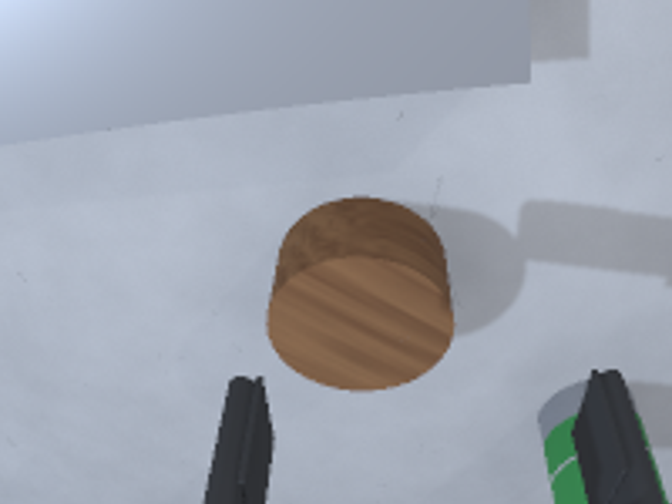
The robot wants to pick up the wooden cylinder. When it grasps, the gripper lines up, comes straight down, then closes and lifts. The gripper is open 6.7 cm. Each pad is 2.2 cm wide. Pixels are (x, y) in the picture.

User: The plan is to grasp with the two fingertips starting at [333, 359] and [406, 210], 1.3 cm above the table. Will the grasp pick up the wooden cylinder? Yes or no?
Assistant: Yes
